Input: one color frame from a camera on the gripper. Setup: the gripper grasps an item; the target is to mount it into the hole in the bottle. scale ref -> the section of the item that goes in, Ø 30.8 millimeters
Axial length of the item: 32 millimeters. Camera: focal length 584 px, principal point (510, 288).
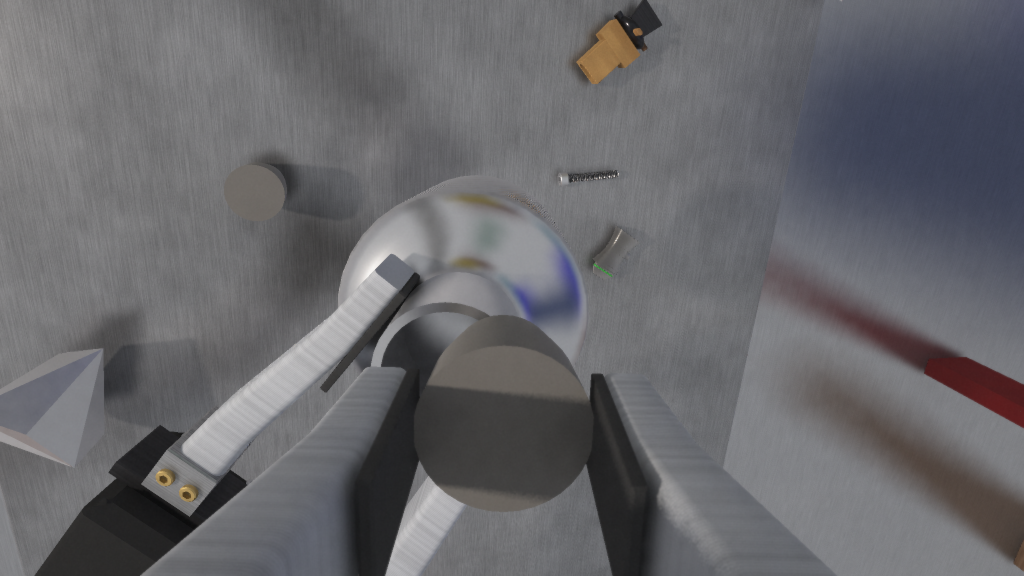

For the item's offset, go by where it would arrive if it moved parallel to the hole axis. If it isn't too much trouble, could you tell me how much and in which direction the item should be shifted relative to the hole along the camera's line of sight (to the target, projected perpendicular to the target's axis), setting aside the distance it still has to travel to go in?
4.9 mm away from the camera

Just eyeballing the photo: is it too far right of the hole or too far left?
It's too far right.
